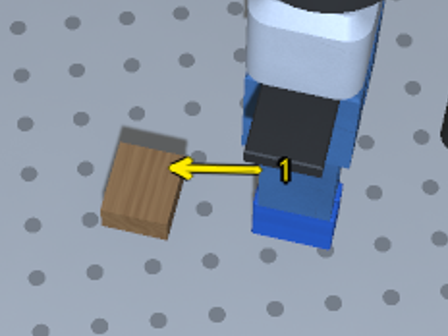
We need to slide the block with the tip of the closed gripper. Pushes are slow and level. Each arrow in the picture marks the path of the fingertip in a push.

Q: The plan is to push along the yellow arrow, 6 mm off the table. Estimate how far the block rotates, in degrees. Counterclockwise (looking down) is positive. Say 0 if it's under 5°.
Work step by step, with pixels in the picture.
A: The push goes from [257, 169] to [173, 167].
In the picture, it goes mostly left.
The center of mass is at [143, 191].
The push's line passes above the center of mass.
Pushing left, above the center of mass, turns it counterclockwise.
Answer: 35
